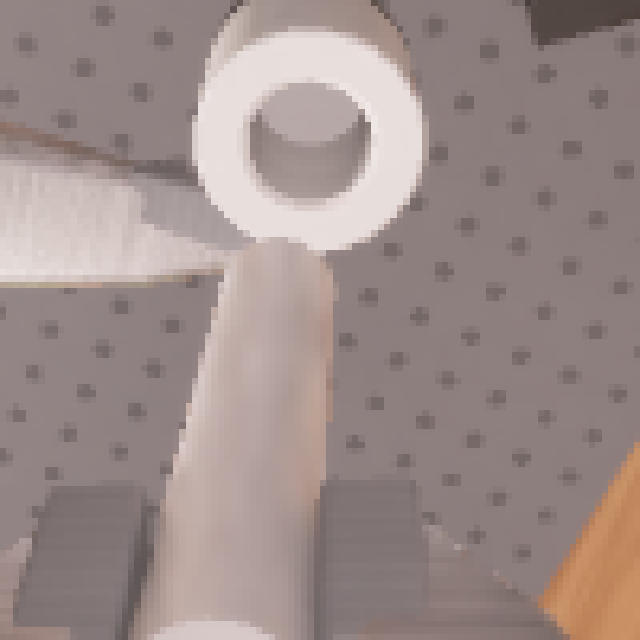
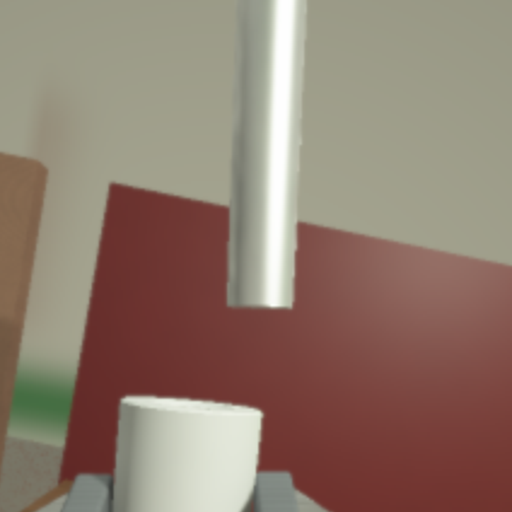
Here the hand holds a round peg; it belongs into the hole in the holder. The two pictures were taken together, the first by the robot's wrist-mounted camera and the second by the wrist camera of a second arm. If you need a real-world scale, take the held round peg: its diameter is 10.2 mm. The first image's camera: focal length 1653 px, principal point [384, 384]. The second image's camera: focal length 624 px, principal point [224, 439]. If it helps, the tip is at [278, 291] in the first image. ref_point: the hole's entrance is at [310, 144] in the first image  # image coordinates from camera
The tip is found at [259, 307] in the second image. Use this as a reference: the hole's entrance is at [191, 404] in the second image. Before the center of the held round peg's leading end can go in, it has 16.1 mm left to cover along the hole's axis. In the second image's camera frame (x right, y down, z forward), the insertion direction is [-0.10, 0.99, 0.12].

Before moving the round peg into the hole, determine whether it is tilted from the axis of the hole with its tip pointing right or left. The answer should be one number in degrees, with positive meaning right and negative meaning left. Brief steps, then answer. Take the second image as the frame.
Tip at [259, 307]
30 mm back along its center line: [267, 100]
If it were straight, that would be at [279, 104]
The difference has a component of 13.3 px left
At about 6.71 px/mm, that's 13.3 / 6.71 = 2.0 mm
Its tail end leans asin(2.0 / 30) = 4° that way, so its tip points right
=> 4

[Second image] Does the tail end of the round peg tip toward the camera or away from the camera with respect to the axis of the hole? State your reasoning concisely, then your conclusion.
Tip at [259, 307]
30 mm back along its center line: [267, 100]
If it were straight, that would be at [279, 104]
The difference has a component of 4.2 px toward the camera
At about 2.87 px/mm, that's 4.2 / 2.87 = 1.5 mm
Its tail end leans asin(1.5 / 30) = 3° that way, so its tip points away from the camera
=> toward
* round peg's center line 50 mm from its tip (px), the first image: [239, 539]
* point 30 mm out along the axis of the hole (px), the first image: [311, 256]
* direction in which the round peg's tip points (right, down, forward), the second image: [-0.03, 0.99, 0.16]
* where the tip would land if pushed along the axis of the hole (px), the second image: [249, 410]
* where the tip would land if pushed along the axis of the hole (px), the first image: [281, 229]

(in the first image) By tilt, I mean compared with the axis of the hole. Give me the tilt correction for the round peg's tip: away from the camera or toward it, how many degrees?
Toward the camera, 4°

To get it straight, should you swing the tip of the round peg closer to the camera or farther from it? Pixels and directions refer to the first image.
closer
